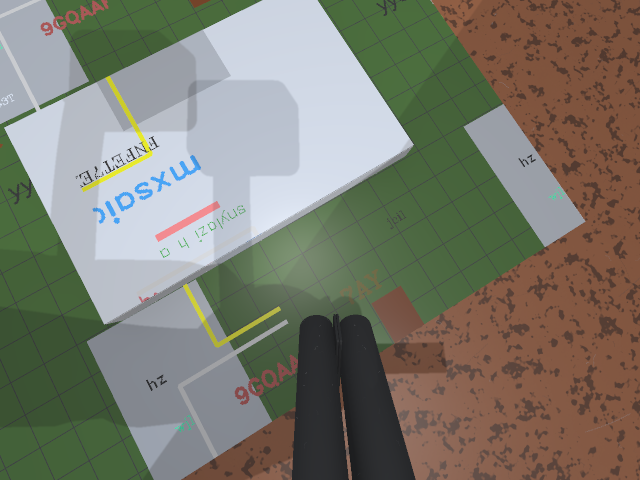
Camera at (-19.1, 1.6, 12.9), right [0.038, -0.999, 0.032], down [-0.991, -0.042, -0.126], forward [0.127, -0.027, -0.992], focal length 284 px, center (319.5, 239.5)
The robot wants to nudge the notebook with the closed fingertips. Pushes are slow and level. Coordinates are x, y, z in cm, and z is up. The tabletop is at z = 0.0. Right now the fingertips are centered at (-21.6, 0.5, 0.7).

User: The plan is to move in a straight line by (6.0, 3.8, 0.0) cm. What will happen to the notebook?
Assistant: It slides along with almost no turn.

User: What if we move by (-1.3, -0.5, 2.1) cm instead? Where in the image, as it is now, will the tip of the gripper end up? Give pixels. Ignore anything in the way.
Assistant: (353, 390)

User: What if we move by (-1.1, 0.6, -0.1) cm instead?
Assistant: (320, 363)
